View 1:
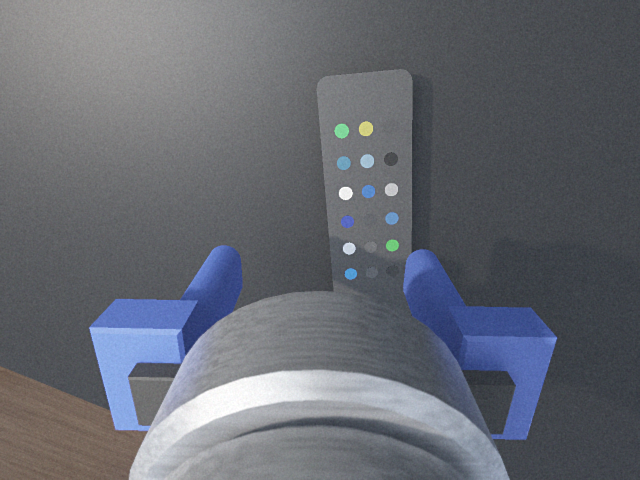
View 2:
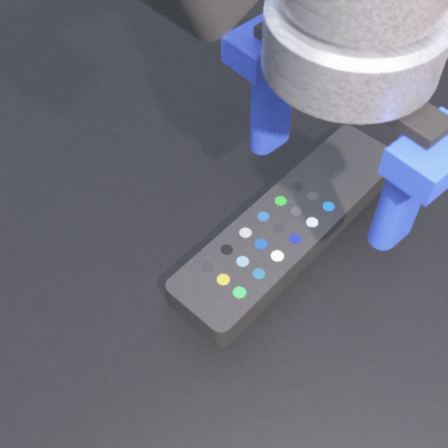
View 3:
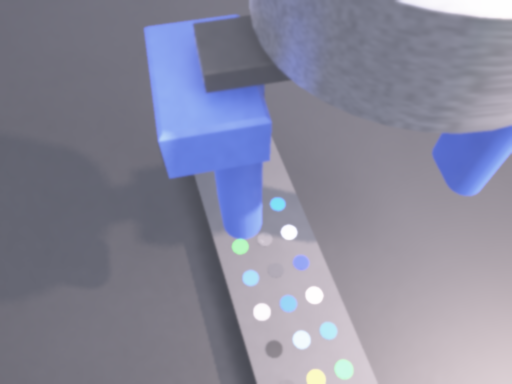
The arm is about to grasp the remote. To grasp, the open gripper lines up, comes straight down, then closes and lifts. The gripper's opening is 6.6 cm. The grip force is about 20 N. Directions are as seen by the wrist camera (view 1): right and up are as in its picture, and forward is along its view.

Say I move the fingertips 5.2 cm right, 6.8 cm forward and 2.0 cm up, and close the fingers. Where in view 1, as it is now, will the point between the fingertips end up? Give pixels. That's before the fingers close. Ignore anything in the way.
(410, 228)

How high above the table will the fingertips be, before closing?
0.4 cm

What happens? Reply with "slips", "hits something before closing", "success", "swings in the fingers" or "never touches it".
hits something before closing

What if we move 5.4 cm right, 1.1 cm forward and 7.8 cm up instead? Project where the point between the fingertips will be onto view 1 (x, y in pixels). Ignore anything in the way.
(446, 91)

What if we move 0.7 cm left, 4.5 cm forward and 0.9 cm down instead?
(308, 282)
